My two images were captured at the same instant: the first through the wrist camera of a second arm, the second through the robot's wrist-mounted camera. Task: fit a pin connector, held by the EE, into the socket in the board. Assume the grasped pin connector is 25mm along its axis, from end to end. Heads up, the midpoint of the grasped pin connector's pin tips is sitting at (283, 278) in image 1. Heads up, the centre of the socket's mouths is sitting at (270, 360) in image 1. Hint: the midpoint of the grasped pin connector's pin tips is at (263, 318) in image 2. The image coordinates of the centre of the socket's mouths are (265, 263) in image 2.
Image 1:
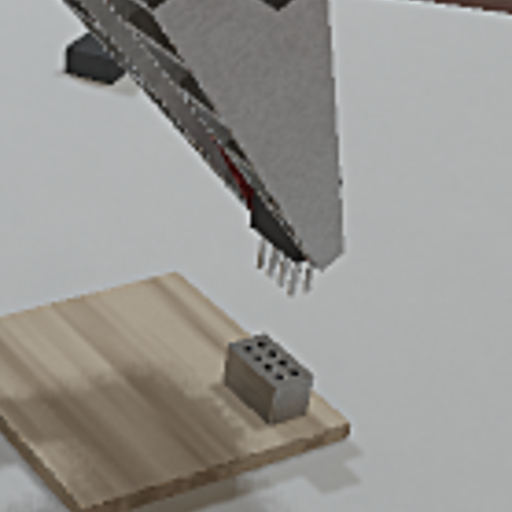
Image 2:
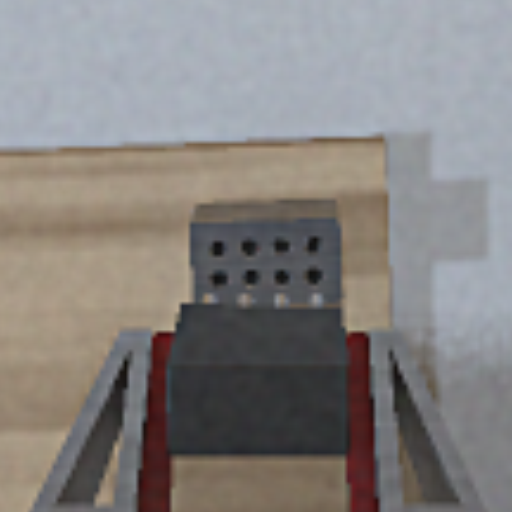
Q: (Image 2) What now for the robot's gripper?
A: Twist the pin connector 2 degrees anticlockwise, as seen from its tail end. Then push it straight in.
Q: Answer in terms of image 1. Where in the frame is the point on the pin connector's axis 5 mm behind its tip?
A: (286, 255)
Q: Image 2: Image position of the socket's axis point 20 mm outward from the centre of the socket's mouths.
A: (262, 321)
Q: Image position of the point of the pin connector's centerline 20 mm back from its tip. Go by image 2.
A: (258, 392)
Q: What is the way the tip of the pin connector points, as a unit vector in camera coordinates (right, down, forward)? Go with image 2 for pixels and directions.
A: [0.01, -0.13, 0.99]
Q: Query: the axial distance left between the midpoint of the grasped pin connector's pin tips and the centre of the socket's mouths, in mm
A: 18.6 mm
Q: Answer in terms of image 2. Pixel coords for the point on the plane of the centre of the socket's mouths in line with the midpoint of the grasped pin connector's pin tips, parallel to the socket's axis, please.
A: (266, 264)
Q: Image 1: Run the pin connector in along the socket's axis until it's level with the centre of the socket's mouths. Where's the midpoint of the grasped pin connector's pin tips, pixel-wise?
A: (270, 360)
